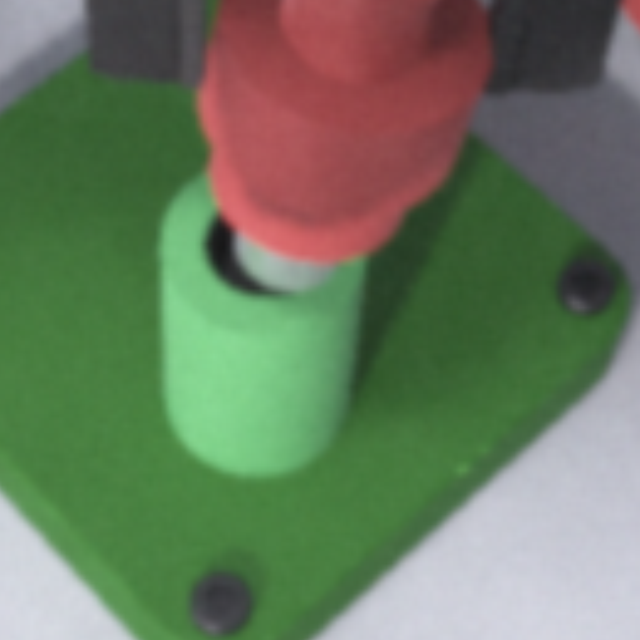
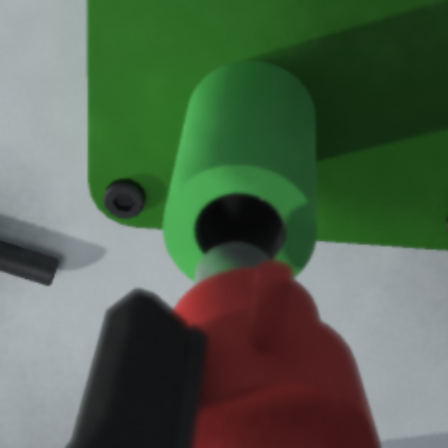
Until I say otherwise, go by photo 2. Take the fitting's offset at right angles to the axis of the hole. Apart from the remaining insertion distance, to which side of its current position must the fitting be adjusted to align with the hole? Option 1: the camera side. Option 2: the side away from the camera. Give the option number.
1

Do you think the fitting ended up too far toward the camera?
No

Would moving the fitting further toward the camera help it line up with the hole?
Yes

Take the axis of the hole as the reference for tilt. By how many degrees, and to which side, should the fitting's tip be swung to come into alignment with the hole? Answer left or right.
9.8 degrees, right

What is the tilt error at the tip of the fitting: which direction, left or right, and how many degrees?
Left, 9.8°
